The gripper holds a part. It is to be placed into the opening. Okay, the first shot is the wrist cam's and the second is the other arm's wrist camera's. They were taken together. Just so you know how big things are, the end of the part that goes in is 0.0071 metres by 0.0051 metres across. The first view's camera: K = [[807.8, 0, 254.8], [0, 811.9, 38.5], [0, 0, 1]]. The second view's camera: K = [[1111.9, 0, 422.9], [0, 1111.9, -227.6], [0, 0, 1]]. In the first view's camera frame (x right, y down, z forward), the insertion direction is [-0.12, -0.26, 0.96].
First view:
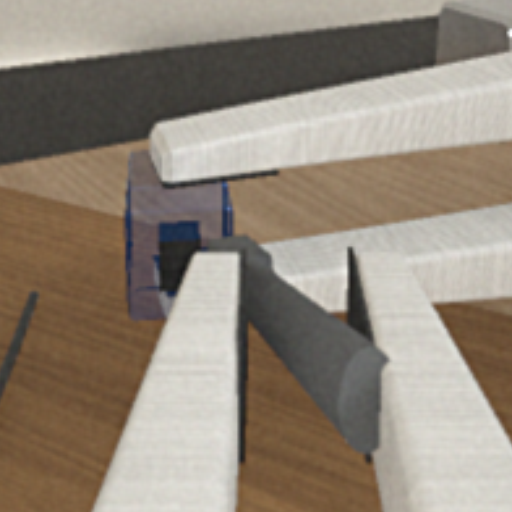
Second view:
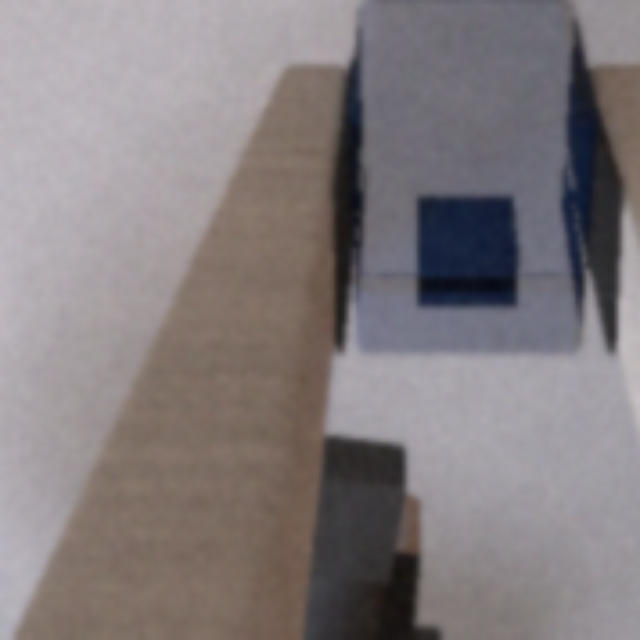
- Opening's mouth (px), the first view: (180, 265)
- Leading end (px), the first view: (226, 264)
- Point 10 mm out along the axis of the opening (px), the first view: (182, 305)
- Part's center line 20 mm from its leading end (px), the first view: (293, 327)
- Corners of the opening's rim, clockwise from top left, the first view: (158, 241), (201, 239), (201, 289), (159, 292)
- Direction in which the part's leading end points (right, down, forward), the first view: [-0.37, -0.07, 0.93]
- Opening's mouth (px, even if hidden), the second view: (465, 277)
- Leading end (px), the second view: (364, 460)
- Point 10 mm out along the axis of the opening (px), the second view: (464, 362)
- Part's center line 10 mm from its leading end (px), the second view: (345, 565)
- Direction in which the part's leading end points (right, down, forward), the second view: [0.17, -0.98, -0.12]
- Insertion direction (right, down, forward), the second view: [0.00, -0.92, -0.39]
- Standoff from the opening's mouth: 14.7 mm
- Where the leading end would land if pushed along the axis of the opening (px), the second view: (361, 333)
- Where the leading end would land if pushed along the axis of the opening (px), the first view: (218, 210)

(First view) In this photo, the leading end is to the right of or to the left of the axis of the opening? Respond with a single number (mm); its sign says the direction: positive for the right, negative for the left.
6.2

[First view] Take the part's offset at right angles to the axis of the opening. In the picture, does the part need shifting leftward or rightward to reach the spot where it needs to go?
It needs shifting leftward.

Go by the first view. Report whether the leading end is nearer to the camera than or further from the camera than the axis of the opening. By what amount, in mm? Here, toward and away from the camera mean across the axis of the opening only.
8.0 mm nearer

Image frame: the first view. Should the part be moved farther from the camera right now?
Yes

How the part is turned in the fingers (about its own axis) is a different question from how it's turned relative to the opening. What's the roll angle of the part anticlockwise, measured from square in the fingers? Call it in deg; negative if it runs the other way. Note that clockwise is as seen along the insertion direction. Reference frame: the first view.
1.6

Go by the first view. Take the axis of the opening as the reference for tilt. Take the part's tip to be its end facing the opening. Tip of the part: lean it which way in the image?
Right

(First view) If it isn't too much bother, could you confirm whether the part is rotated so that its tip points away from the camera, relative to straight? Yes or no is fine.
Yes

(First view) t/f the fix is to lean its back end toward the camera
false

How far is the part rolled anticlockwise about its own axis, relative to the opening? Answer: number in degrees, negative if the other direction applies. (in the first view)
-0.5

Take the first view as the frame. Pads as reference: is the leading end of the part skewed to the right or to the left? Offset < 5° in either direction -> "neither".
Left

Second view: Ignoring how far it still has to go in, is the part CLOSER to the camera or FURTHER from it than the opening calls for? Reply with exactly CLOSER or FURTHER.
CLOSER

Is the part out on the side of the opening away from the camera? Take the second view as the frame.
No
